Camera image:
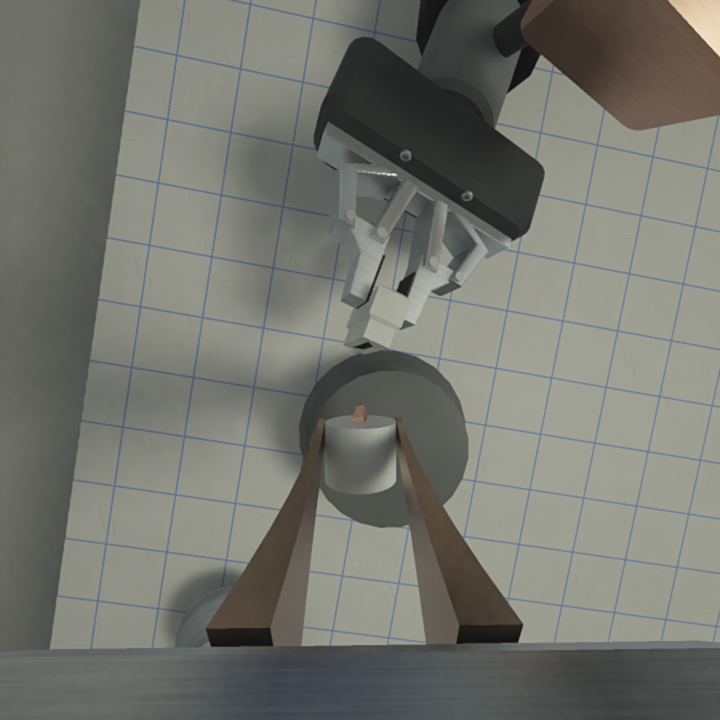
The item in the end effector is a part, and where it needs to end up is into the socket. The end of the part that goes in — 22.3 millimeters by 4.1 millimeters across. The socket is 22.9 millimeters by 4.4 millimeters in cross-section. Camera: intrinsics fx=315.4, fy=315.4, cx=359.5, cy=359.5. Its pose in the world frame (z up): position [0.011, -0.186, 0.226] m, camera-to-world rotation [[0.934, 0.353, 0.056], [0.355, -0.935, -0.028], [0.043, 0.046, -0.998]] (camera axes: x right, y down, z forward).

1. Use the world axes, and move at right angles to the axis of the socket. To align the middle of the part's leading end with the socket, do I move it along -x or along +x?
-x
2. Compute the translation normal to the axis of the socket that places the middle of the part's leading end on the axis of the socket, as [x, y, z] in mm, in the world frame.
[-7.6, 0.2, 0.8]
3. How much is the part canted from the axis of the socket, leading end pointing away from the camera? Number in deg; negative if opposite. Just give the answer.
-9.2
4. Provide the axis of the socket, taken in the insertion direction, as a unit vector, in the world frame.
[0.00, 0.98, -0.21]
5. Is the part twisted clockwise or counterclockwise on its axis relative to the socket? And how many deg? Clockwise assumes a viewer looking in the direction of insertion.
25.6 degrees counterclockwise
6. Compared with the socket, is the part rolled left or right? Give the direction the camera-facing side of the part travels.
Left
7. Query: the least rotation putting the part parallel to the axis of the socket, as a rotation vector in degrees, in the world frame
[-7, -4, -20]
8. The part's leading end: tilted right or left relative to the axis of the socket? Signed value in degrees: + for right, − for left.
-20.0
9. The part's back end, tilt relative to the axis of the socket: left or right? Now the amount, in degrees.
20.0 degrees right
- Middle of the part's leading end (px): (360, 404)
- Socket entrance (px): (363, 346)
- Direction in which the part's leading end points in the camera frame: [0.00, -1.00, 0.03]
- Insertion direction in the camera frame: [0.34, -0.92, 0.18]
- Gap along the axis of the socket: 25 mm
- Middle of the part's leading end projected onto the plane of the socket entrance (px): (379, 352)
